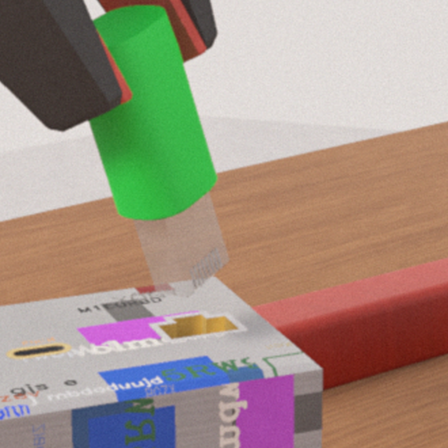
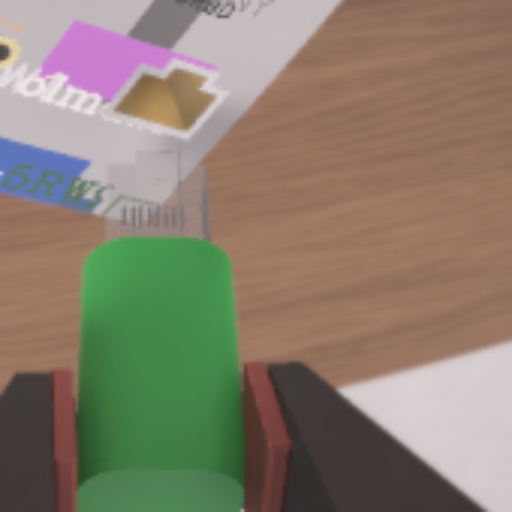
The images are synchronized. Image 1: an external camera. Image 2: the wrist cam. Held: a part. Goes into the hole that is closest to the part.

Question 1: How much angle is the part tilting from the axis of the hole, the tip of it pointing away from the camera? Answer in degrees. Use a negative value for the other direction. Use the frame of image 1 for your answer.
7

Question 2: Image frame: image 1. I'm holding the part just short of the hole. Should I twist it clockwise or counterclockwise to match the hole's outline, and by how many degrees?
Clockwise, 32 degrees.

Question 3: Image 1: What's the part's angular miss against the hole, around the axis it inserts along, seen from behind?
32 degrees counterclockwise

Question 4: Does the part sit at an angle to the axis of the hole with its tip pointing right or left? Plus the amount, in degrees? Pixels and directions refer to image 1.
Right, 15 degrees

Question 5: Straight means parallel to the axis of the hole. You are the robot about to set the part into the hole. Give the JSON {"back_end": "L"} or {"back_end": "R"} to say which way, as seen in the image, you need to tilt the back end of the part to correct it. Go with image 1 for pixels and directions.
{"back_end": "R"}

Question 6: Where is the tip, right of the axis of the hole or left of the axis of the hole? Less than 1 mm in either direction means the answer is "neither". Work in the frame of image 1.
neither

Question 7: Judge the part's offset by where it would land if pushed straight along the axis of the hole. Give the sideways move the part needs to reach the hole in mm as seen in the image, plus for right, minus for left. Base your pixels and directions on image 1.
+0.6 mm

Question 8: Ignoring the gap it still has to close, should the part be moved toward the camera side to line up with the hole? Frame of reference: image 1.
No

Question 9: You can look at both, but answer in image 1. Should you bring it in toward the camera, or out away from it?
Out away from it
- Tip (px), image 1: [193, 278]
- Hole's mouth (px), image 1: [198, 327]
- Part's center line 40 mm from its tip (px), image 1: [123, 53]
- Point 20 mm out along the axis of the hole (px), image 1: [196, 212]
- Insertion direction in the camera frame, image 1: [-0.01, 0.94, 0.35]
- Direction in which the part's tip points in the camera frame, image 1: [0.23, 0.85, 0.47]
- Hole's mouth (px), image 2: [165, 103]
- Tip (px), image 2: [154, 183]
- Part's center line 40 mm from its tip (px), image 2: [159, 466]
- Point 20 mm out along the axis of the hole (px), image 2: [213, 227]
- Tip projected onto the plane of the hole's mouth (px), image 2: [132, 121]
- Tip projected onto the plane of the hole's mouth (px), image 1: [195, 338]

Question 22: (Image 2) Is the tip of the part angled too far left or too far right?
Too far right

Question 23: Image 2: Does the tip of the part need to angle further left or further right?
Further left

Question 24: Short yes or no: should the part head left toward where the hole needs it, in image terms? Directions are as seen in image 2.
No

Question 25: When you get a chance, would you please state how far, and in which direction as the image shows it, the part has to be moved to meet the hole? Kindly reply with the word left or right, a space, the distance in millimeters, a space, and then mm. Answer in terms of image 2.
right 4.7 mm
